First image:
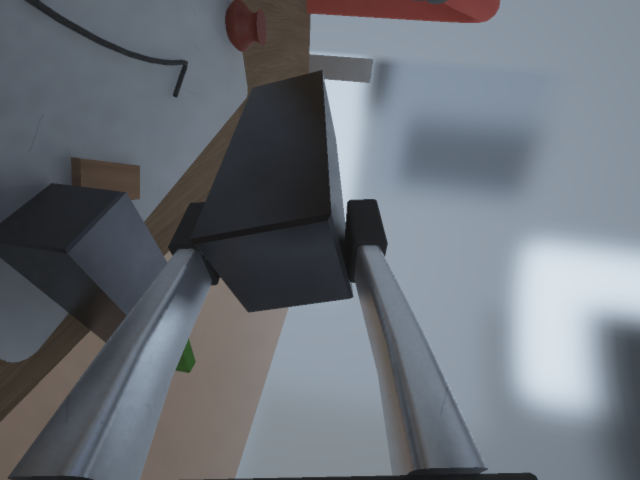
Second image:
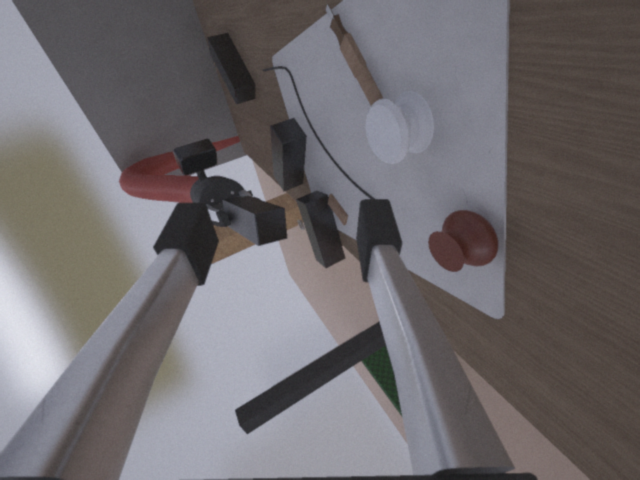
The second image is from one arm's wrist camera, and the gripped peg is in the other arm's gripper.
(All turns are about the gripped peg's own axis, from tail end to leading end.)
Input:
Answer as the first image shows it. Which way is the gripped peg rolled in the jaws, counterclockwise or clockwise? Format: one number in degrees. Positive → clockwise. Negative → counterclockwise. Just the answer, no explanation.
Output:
-12
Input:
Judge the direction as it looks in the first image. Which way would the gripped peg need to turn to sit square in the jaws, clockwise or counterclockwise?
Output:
clockwise
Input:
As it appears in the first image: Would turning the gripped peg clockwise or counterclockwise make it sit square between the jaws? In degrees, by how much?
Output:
12 degrees clockwise
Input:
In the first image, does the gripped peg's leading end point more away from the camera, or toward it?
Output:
away
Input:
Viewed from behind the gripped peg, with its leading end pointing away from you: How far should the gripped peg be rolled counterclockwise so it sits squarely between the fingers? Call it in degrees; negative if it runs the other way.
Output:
-12
